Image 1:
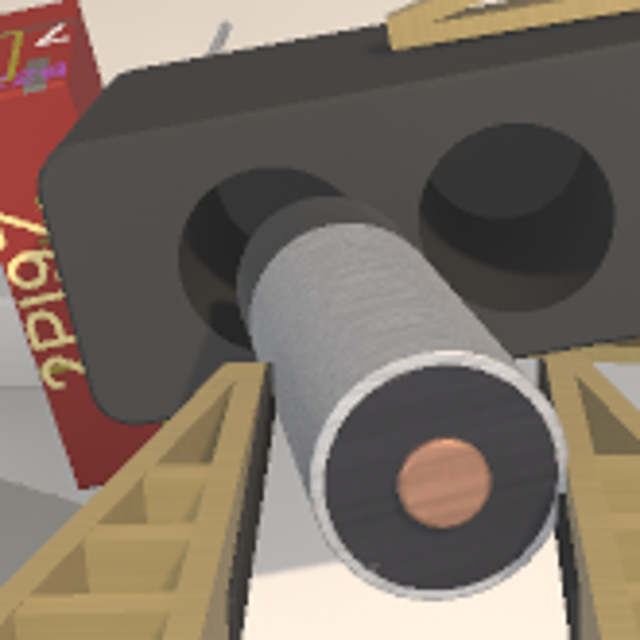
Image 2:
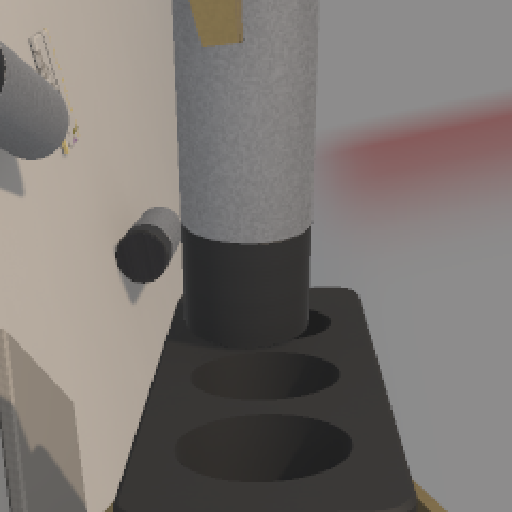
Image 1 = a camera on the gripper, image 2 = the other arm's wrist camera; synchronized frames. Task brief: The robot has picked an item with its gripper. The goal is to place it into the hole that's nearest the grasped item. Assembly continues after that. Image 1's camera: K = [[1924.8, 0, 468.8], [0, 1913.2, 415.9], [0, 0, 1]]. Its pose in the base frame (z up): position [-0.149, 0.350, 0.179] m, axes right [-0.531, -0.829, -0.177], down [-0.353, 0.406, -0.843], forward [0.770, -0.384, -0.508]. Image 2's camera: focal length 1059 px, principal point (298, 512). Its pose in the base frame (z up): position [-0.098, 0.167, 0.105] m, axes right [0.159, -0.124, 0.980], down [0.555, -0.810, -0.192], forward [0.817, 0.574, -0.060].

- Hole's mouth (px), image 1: (276, 262)
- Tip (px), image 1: (327, 284)
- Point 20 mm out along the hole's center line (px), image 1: (261, 321)
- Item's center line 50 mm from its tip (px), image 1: (407, 420)
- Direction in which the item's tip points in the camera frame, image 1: [-0.19, -0.27, 0.94]
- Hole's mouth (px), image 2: (266, 323)
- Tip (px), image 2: (247, 321)
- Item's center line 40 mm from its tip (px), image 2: (245, 31)
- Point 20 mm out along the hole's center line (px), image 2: (262, 187)
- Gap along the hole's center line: 2 mm
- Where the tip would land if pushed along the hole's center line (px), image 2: (247, 332)
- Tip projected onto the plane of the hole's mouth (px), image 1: (328, 280)
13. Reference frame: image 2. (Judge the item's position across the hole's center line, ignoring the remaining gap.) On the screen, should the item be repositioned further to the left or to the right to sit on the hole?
It should be repositioned further to the right.
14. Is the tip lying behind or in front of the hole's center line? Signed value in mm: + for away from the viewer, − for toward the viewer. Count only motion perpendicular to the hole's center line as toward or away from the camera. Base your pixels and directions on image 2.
-5
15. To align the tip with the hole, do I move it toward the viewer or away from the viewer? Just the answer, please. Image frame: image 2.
Away
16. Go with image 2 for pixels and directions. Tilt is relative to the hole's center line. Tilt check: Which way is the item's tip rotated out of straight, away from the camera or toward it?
The tip is rotated 10° away from the camera.
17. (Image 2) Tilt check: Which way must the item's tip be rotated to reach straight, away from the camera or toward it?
The tip must be rotated 10° toward the camera.
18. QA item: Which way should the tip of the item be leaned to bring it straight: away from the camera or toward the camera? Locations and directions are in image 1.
The tip should be leaned 6° toward the camera.
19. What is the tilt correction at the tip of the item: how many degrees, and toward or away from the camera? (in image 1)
6° toward the camera
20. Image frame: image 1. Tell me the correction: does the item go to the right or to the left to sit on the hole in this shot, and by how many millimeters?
To the left, 5 millimeters
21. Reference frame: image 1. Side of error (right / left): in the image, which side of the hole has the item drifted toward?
Right
